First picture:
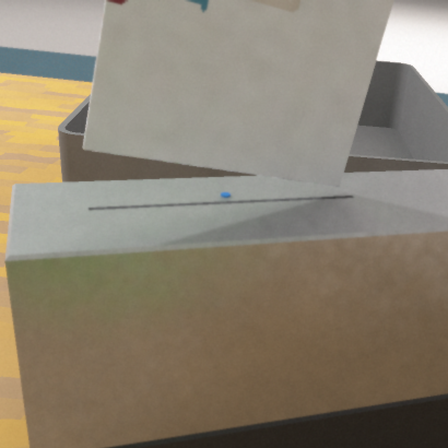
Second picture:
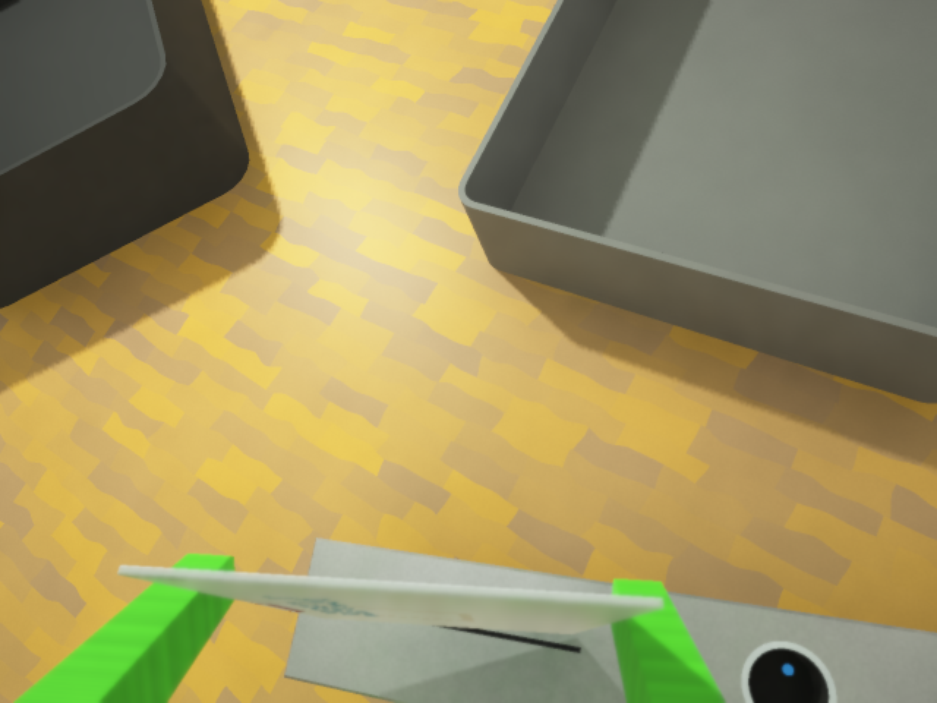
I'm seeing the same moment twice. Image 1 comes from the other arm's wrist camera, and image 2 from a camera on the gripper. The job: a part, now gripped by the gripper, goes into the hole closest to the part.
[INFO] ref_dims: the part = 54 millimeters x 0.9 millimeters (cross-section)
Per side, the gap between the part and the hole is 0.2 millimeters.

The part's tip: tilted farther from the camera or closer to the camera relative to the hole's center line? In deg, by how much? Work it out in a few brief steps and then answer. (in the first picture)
If it were straight, the part would be seen about 69° from end-on
It's seen about 77° from end-on
Its back end leans 77 - 69 = 8° farther from the camera, so its tip points closer to the camera
Final answer: 8 deg closer
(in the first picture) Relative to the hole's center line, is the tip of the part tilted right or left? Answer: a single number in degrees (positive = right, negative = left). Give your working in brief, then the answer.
Tip at [223, 169]
20 mm back along its center line: [246, 67]
If it were straight, that would be at [227, 66]
The difference has a component of 19.5 px right
At about 5.43 px/mm, that's 19.5 / 5.43 = 3.6 mm
Its back end leans asin(3.6 / 20) = 10° that way, so its tip points left
Final answer: -10
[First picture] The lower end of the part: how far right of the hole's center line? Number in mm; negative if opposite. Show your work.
Tip at [223, 169], hole at [229, 202]
Gap along the axis ≈ 6.8 mm
Pushed straight in, it lands at [222, 201]
Its miss has a component of 7.1 px left
Scale that way ≈ 4.99 px/mm
Offset = 7.1 / 4.99 = 1.4 mm
Final answer: -1.4
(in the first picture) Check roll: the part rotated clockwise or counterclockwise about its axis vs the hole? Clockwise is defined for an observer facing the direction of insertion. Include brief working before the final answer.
Across its tip, its midline runs from [90, 150] to [333, 185]
Matched to the hole, that would run from [88, 146] to [338, 189]
So it's rolled about 6° counterclockwise
Final answer: Counterclockwise
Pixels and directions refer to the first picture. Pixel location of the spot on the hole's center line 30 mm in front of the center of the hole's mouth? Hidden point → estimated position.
[236, 49]
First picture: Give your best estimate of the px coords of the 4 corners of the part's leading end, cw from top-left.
[90, 149], [332, 185], [334, 186], [91, 151]
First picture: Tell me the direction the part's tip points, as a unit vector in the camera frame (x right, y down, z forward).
[-0.26, 0.91, 0.33]
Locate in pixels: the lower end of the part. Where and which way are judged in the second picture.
[446, 624]
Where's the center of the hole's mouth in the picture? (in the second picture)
[460, 628]
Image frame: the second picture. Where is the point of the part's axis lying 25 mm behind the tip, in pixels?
[436, 618]
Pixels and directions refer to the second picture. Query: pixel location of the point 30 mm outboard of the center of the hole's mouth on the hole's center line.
[417, 629]
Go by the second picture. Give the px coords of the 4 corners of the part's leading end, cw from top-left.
[331, 614], [565, 629], [565, 634], [330, 618]
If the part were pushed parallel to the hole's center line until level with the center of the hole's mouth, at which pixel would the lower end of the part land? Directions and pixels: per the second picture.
[455, 624]
